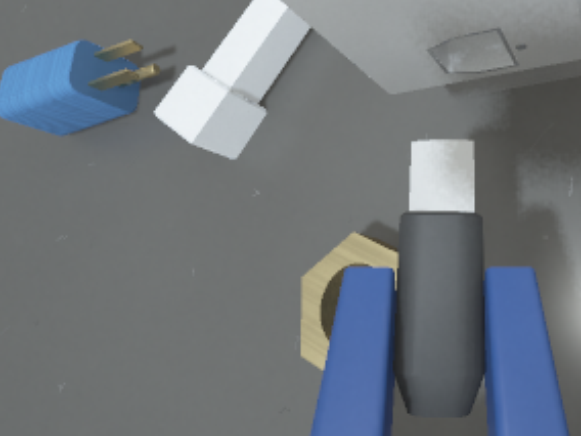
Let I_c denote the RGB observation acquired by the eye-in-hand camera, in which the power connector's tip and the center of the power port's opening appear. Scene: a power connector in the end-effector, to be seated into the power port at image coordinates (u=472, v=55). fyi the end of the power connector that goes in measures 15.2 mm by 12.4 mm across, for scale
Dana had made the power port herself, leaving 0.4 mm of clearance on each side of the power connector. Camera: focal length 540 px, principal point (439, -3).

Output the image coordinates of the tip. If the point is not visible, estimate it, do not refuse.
(442, 146)
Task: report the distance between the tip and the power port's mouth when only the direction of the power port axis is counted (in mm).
11.6
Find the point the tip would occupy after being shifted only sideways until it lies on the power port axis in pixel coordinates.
(478, 113)
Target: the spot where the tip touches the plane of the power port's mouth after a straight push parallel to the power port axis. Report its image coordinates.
(439, 94)
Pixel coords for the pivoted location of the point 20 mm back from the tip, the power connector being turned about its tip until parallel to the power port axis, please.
(449, 251)
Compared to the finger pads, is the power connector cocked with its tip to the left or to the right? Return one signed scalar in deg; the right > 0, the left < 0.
1
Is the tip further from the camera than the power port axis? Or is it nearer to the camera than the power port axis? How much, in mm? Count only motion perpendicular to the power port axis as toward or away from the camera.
18.6 mm further
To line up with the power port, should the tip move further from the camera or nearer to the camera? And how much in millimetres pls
18.6 mm nearer
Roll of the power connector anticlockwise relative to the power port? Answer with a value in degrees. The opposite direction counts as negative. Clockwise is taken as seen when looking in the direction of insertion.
-18
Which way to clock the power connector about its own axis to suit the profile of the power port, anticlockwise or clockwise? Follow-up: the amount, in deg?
18° anticlockwise
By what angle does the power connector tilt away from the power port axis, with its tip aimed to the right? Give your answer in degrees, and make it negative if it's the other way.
5
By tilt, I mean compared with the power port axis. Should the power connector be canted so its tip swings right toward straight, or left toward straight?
Left
